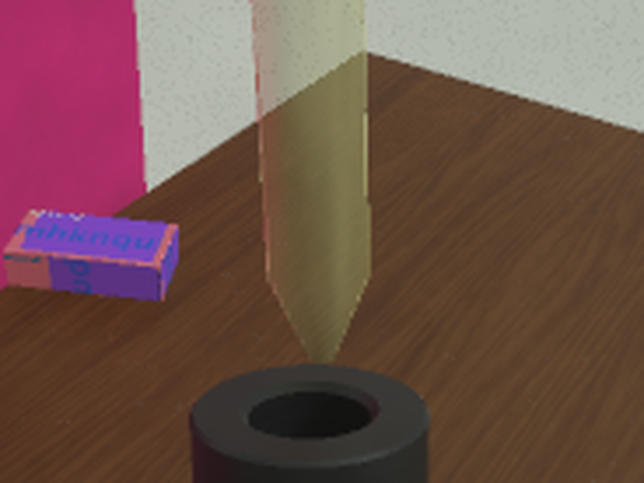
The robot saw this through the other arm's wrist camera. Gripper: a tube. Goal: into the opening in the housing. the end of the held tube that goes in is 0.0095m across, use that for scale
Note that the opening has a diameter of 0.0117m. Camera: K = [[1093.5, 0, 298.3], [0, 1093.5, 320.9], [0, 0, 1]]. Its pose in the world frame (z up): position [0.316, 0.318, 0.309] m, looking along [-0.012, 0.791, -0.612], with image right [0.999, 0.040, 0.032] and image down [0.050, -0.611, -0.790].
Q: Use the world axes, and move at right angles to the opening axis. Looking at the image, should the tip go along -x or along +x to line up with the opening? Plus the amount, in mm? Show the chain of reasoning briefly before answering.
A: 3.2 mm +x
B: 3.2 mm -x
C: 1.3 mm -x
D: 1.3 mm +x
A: Move right ≈ -1.3 mm, along [1.00, 0.04, 0.05]
Move farther from the camera ≈ -2.0 mm, along [-0.02, 0.95, -0.31]
x: -1.3 × 1.0 + -2.0 × -0.02 = -1.3 mm
Answer: C

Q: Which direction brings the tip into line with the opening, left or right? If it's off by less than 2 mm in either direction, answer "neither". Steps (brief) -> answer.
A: Tip at [321, 358], opening at [309, 408]
Gap along the axis ≈ 4.3 mm
Pushed straight in, it lands at [322, 399]
Its miss has a component of 13.1 px right
Scale that way ≈ 10.4 px/mm
Offset = 13.1 / 10.4 = 1.3 mm
Answer: neither

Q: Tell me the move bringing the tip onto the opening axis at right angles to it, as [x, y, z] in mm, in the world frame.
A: [-1.2, -1.9, 0.5]

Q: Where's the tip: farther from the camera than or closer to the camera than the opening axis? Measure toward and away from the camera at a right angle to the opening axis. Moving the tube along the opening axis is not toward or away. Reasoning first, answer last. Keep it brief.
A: Tip at [321, 358], opening at [309, 408]
Gap along the axis ≈ 4.3 mm
Pushed straight in, it lands at [322, 399]
Its miss has a component of 8.5 px farther from the camera
Scale that way ≈ 4.29 px/mm
Offset = 8.5 / 4.29 = 2.0 mm
Answer: Farther

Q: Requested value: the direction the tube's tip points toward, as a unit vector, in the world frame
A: [0.08, -0.25, -0.96]

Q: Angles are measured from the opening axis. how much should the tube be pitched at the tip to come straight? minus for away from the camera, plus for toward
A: +3°

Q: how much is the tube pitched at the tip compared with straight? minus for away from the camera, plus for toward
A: -3°

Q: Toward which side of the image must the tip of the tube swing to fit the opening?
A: Left

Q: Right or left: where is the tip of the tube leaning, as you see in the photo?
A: right

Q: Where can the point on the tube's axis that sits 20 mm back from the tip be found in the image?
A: [313, 153]

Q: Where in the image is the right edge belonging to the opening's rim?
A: [370, 407]

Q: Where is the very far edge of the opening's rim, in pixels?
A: [309, 384]

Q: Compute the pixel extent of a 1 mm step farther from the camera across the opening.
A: 4.4

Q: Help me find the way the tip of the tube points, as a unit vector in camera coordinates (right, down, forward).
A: [0.04, 0.92, 0.39]

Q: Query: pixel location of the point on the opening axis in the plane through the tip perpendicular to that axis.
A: [308, 366]

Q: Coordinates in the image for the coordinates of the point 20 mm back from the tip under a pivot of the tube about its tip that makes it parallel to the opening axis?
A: [319, 150]

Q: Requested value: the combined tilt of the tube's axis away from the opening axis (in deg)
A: 4
